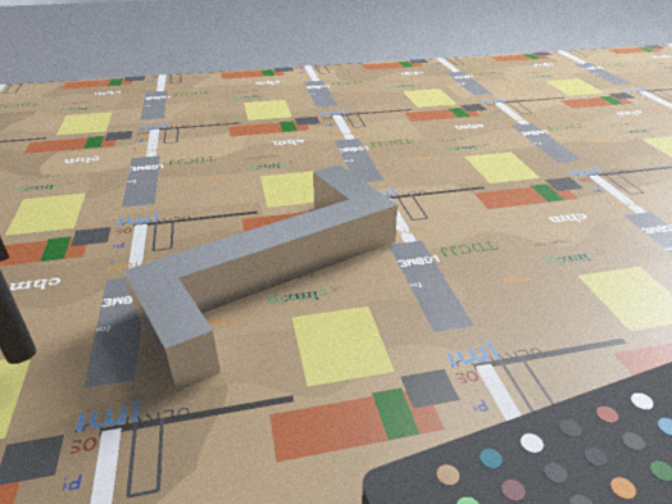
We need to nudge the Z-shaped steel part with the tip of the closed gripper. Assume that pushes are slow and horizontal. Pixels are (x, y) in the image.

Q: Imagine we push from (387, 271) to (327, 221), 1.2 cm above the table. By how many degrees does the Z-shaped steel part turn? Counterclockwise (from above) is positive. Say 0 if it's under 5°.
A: 20
